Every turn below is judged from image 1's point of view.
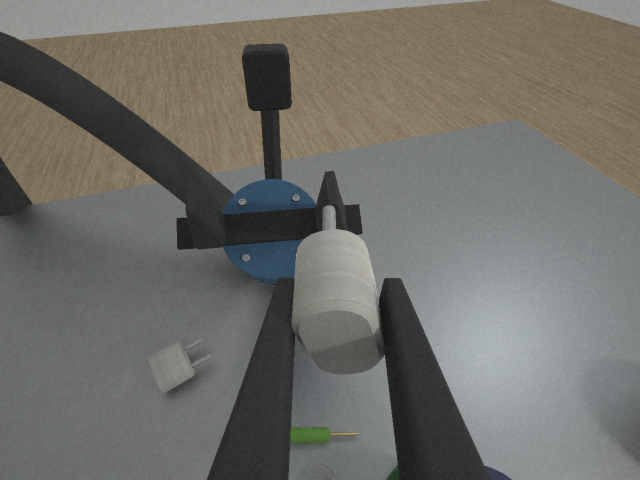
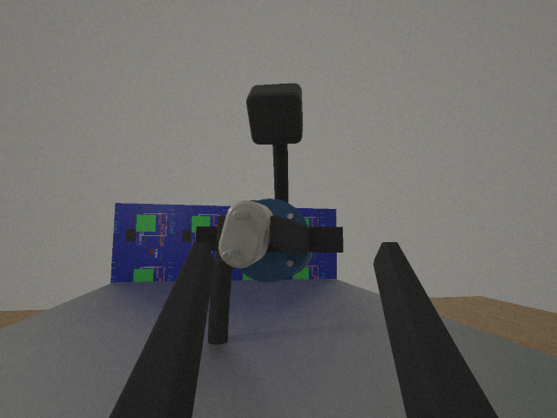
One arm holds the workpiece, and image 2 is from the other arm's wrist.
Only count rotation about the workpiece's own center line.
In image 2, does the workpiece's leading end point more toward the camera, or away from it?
Toward

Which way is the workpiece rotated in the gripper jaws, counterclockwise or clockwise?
Counterclockwise
